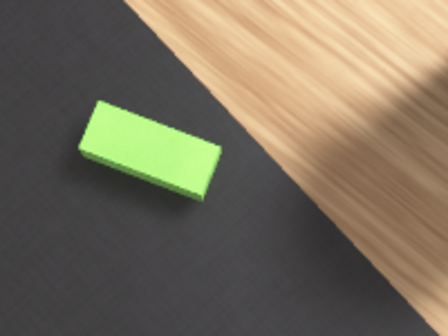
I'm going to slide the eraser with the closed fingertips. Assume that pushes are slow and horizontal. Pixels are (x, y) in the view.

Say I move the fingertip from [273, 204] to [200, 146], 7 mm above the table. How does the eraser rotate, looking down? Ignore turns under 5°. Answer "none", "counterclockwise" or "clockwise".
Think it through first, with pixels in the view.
In the view, it goes mostly left.
The center of mass is at [150, 151].
The push's line passes above the center of mass.
Pushing left, above the center of mass, turns it counterclockwise.
Answer: counterclockwise
